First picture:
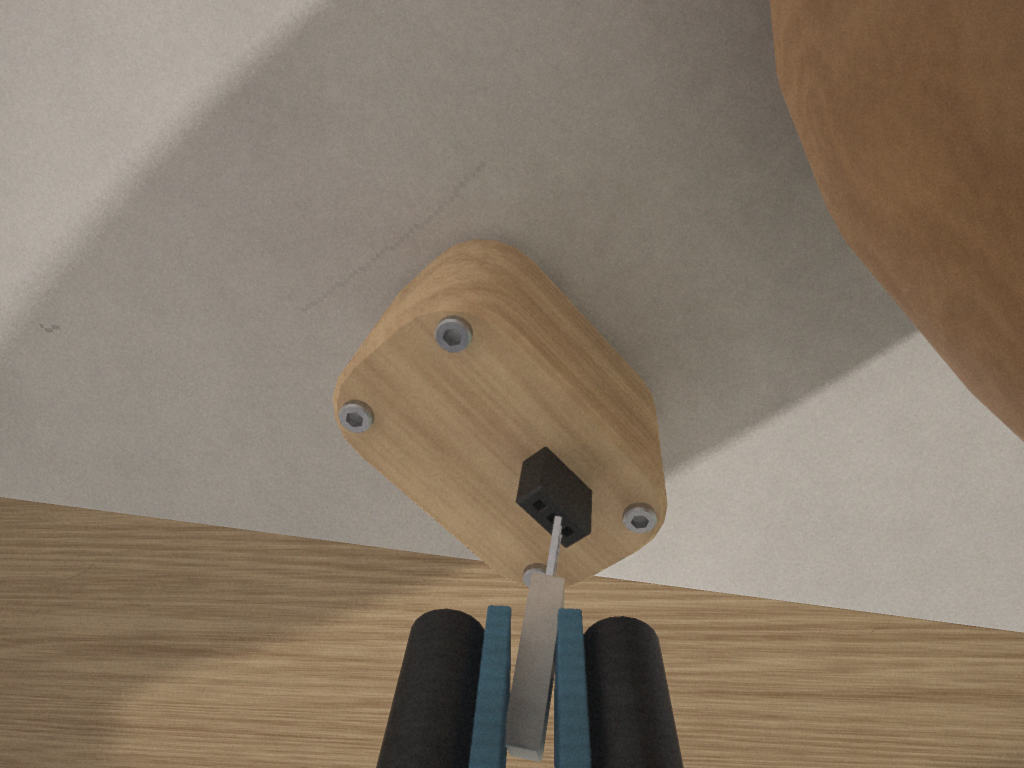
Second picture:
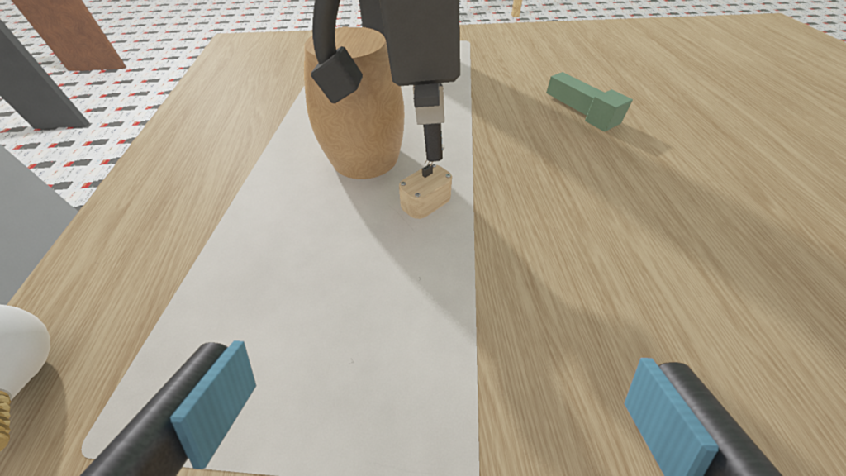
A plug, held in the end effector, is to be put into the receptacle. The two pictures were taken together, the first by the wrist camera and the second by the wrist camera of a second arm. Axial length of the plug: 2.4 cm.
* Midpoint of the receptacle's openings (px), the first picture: (553, 519)
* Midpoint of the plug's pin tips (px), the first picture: (558, 527)
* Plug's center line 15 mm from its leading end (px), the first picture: (537, 659)
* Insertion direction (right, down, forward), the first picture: [0.12, -0.49, 0.86]
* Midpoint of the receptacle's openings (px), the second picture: (427, 166)
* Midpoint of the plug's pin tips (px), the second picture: (427, 164)
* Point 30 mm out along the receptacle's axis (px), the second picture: (427, 135)
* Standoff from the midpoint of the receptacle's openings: 1.4 mm
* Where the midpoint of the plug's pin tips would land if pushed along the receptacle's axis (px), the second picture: (427, 166)
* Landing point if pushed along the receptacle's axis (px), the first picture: (559, 518)
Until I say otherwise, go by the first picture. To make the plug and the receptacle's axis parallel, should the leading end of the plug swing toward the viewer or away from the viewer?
Away
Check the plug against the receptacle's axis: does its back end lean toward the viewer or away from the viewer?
Away
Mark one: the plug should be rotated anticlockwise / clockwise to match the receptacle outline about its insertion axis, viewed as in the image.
anticlockwise
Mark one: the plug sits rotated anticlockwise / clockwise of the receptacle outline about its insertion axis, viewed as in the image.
clockwise
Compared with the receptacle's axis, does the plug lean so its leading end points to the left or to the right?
Right
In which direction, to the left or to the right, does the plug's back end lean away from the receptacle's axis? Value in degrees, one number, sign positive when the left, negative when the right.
+3
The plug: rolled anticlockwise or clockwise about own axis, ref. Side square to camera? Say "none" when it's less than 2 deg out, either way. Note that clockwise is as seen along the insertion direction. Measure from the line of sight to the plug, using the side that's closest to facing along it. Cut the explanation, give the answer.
Anticlockwise
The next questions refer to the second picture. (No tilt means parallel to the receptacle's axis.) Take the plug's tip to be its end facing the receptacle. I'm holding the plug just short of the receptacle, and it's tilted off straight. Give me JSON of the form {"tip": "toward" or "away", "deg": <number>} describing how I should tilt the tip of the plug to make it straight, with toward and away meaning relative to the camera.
{"tip": "toward", "deg": 5}
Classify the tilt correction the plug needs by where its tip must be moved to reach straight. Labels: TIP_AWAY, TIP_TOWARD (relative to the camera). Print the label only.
TIP_TOWARD
